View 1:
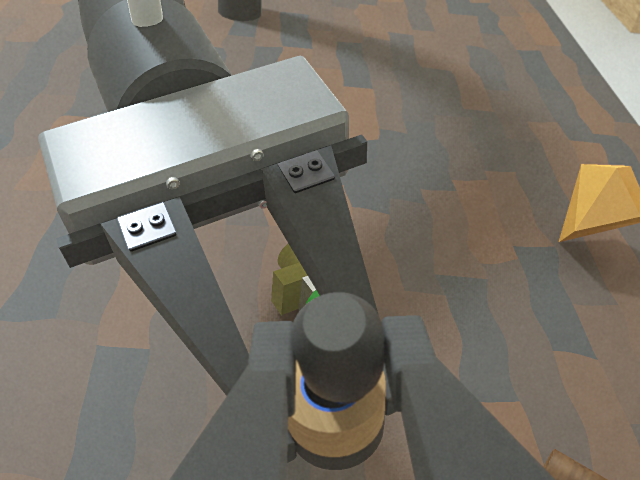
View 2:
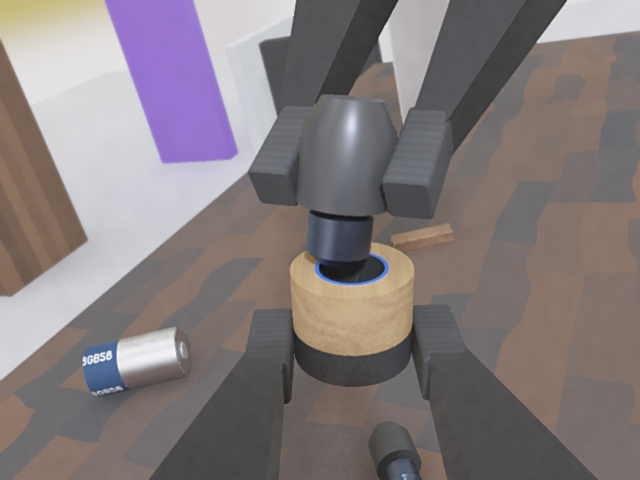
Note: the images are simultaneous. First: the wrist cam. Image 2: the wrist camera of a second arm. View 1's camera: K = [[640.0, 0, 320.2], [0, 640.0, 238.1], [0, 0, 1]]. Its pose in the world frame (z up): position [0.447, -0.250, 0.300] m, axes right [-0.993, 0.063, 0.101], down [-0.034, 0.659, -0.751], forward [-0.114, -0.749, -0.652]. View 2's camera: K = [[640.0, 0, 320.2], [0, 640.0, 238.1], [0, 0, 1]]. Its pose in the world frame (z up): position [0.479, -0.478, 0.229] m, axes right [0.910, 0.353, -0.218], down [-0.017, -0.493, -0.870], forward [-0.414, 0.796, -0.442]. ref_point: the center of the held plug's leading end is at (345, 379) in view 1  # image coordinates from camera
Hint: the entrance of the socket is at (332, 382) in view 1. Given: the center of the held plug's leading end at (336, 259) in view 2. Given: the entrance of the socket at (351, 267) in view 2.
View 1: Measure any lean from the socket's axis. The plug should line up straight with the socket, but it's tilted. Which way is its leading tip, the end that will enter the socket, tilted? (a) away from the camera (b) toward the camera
a
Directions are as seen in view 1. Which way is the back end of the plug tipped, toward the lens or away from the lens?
Toward the lens
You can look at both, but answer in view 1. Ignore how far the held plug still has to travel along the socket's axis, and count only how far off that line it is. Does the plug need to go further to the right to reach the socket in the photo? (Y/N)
N
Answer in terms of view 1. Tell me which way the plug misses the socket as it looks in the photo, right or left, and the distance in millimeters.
Right, 4 millimeters
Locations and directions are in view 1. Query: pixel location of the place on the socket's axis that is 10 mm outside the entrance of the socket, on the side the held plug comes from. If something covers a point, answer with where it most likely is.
(330, 363)
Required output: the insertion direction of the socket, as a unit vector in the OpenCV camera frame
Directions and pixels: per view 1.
[0.06, 0.68, 0.73]
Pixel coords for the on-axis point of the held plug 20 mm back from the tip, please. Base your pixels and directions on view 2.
(344, 178)
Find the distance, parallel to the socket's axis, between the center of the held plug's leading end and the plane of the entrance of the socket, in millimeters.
1 mm
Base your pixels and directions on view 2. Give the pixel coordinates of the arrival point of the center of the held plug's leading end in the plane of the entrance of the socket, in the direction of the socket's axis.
(336, 265)
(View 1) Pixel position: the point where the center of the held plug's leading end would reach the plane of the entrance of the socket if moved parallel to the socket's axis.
(345, 381)
